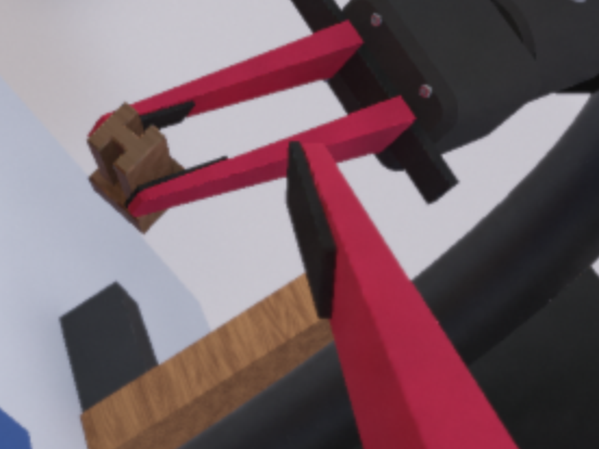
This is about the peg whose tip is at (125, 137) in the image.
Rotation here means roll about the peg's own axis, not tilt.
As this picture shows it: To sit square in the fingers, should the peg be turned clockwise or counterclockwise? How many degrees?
clockwise, 18 degrees

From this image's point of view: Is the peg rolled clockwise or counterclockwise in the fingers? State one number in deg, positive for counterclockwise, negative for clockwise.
18
